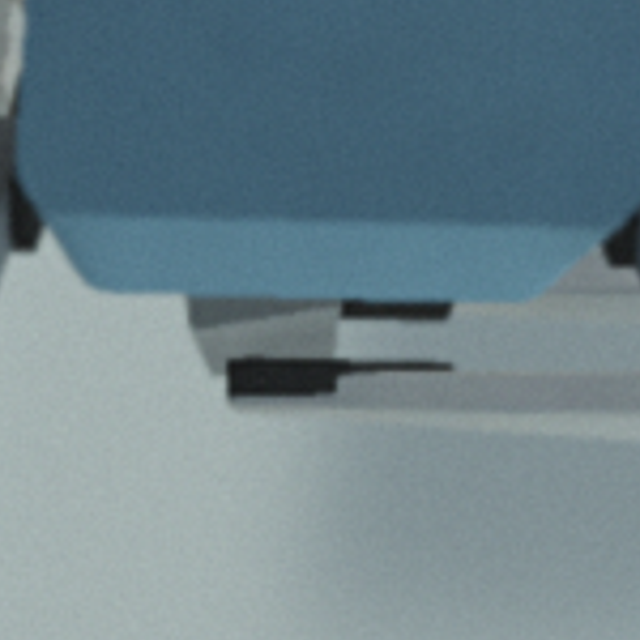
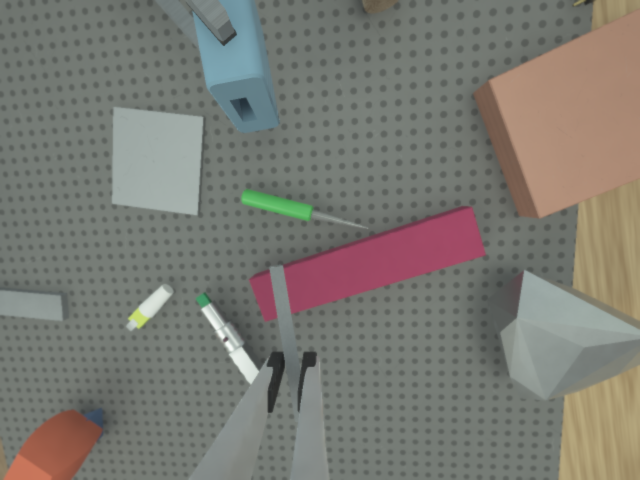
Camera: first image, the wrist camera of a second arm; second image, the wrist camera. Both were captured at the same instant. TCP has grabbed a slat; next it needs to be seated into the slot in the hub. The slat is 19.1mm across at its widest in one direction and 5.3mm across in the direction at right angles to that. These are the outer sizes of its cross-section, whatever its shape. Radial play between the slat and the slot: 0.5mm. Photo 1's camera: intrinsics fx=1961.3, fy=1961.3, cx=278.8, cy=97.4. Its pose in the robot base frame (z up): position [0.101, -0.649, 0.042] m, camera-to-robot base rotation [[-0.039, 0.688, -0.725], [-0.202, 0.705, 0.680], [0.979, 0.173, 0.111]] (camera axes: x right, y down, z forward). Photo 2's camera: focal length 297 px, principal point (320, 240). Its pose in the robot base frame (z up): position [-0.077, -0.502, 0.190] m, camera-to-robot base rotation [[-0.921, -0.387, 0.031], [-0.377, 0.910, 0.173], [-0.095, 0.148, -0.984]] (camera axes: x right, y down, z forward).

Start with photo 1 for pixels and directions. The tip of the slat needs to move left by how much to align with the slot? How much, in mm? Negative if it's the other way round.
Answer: -5
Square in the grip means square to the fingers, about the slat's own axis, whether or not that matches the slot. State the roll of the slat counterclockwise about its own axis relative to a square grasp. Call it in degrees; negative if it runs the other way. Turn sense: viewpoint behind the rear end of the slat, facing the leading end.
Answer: -10
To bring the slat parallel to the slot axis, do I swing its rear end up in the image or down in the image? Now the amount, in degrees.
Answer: Up, 1°
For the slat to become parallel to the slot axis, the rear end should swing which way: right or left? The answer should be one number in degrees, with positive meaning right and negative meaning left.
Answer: -2
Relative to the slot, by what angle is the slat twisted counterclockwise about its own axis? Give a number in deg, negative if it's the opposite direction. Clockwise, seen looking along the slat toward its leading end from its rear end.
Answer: -10
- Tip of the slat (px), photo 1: (261, 298)
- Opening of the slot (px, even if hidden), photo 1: (315, 214)
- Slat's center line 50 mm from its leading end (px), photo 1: (270, 344)
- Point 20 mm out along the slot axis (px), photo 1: (309, 246)
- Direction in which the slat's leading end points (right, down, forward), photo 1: [-0.02, -0.24, -0.97]
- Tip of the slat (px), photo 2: (275, 265)
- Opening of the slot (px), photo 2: (244, 110)
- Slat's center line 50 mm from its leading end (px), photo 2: (295, 385)
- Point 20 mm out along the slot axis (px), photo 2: (253, 159)
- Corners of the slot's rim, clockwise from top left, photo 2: (229, 100), (246, 97), (257, 119), (243, 122)
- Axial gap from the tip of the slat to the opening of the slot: 64 mm
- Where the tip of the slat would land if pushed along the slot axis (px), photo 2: (247, 115)
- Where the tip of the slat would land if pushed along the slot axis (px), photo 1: (266, 213)
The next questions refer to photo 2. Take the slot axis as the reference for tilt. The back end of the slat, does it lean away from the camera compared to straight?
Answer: No
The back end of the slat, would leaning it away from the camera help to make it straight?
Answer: Yes
